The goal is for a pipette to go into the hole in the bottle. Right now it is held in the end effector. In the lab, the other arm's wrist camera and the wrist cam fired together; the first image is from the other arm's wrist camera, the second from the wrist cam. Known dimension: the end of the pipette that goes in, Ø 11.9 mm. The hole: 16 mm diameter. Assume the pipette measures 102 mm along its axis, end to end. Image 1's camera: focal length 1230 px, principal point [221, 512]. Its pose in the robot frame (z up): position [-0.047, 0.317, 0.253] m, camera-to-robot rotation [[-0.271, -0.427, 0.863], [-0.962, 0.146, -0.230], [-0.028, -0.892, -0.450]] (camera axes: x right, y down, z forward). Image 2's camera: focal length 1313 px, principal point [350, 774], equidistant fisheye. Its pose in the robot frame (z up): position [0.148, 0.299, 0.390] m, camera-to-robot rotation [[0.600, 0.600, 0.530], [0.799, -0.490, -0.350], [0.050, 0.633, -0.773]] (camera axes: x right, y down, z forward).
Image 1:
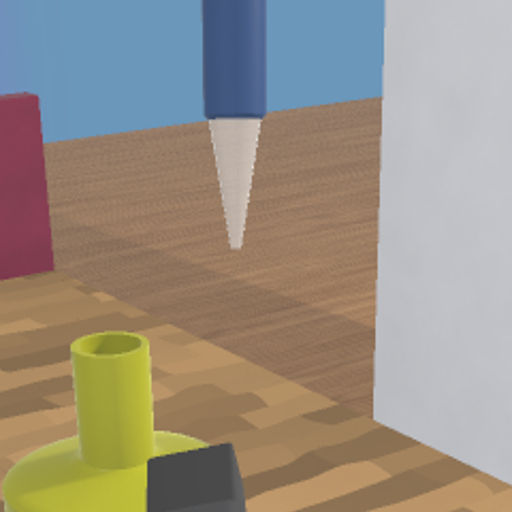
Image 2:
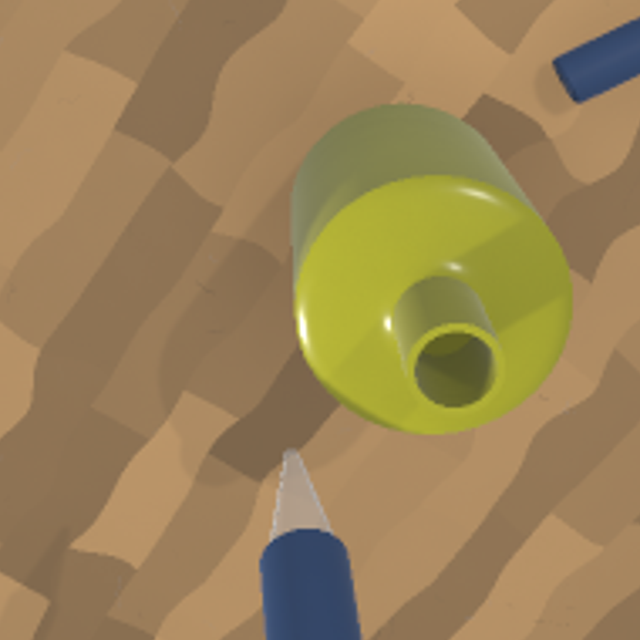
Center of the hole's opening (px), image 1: [109, 344]

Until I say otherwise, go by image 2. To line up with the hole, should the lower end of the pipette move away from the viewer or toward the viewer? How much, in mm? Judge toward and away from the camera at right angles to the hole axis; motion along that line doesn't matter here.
Toward, 0.5 mm

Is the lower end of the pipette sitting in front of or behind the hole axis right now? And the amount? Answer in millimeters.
Behind, 0.5 mm
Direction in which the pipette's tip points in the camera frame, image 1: [0.01, 0.96, 0.27]
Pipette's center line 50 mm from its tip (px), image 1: [234, 21]

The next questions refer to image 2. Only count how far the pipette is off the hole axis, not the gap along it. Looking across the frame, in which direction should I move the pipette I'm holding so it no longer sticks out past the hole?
To the right.

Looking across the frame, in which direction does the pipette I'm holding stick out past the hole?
To the left.

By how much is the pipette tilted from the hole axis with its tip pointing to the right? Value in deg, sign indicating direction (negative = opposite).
-1.3
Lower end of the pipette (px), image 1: [235, 248]
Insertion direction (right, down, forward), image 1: [0.03, 0.89, 0.45]
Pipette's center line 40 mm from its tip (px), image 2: [309, 605]
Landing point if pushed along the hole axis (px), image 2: [290, 400]
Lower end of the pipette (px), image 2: [291, 454]
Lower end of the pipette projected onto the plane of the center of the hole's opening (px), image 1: [238, 349]
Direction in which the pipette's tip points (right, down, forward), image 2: [-0.10, -0.76, 0.64]
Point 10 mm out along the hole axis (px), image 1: [107, 305]
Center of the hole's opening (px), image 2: [455, 370]
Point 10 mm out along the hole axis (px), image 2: [462, 389]

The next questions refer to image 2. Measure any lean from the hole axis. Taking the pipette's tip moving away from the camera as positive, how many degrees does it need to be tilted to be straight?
10.9°

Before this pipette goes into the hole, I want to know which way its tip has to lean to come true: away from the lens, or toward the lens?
Away from the lens
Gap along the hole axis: 24.9 mm

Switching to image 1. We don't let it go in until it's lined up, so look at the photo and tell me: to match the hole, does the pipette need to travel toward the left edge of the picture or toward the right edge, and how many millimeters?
Toward the left edge, 31.6 mm
